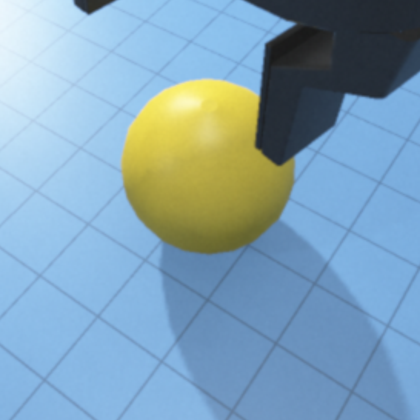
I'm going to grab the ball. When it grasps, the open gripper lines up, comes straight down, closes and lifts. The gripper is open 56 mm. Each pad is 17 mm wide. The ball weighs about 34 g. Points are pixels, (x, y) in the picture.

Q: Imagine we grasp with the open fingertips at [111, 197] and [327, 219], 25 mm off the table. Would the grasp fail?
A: No
